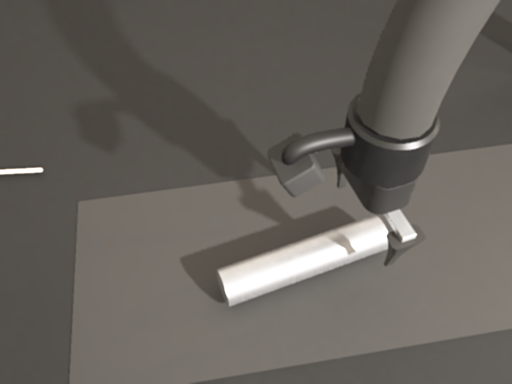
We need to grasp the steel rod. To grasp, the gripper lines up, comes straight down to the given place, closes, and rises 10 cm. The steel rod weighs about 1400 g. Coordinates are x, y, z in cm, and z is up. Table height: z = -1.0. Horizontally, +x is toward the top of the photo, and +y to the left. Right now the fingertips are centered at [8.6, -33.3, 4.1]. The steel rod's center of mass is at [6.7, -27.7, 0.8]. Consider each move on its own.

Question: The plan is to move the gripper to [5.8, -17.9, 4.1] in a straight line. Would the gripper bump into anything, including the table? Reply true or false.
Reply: false

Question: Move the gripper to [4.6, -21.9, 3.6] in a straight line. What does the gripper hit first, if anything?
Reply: Nothing
